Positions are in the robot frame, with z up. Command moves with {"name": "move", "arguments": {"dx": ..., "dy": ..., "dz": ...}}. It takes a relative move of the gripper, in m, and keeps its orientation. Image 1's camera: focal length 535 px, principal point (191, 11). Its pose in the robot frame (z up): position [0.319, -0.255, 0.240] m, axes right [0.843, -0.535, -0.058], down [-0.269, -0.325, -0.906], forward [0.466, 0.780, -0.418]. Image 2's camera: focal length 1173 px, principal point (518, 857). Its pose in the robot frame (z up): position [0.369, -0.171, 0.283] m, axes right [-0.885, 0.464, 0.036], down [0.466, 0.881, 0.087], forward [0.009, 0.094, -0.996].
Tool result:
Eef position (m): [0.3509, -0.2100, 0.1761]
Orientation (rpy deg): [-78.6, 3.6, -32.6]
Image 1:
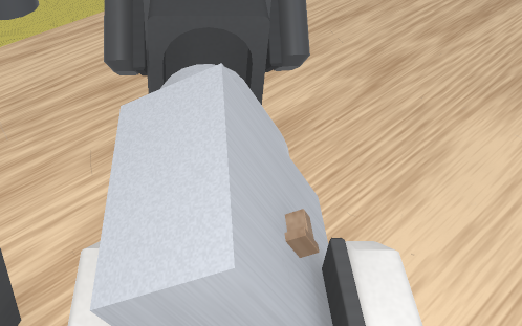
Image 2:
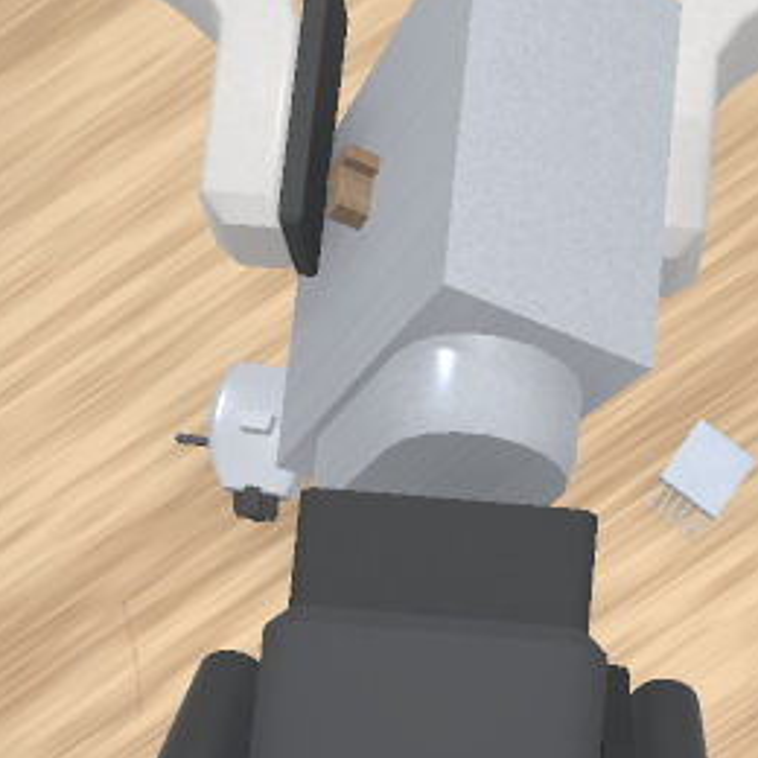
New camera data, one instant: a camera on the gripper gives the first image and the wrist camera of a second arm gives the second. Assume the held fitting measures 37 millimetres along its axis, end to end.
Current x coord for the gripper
0.3509 m

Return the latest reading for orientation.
[-78.6, 3.6, -32.6]
